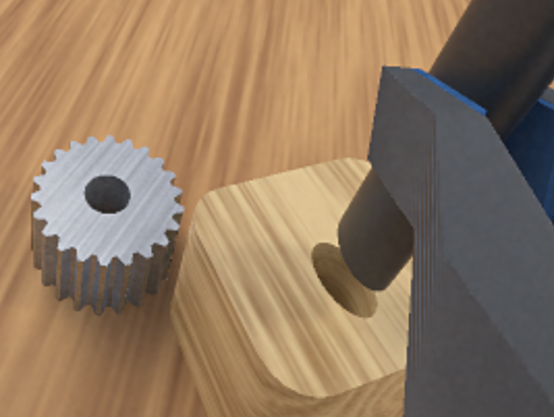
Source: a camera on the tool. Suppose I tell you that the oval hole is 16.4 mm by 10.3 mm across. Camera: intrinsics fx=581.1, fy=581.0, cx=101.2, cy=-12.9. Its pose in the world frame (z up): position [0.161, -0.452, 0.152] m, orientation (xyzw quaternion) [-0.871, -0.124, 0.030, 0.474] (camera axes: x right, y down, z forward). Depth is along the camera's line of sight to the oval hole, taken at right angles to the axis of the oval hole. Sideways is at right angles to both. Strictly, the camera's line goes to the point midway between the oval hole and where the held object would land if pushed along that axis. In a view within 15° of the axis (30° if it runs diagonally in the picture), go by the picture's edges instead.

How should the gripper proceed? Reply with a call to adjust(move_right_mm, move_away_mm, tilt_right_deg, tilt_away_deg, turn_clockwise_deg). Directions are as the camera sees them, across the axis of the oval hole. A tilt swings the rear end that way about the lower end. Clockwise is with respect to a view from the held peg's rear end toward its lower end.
adjust(-0.9, 0.5, -3, 4, -21)
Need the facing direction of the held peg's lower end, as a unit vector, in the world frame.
[-0.02, 0.09, -1.00]
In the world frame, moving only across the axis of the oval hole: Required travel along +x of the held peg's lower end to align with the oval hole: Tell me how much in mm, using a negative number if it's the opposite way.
-0.5
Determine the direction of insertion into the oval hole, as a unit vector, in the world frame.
[0.00, 0.00, -1.00]
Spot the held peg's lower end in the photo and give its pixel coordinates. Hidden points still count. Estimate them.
(362, 251)
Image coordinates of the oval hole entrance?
(343, 278)
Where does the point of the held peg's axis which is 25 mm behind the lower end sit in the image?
(414, 177)
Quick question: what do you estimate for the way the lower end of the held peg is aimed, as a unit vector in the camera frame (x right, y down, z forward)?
[-0.06, 0.78, 0.62]
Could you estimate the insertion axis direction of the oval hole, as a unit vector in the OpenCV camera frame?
[-0.07, 0.83, 0.55]
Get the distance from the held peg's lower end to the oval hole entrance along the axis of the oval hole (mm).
10.8
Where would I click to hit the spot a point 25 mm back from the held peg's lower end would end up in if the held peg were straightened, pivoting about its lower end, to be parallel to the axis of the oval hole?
(408, 166)
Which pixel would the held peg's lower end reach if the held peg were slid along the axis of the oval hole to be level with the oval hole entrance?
(346, 282)
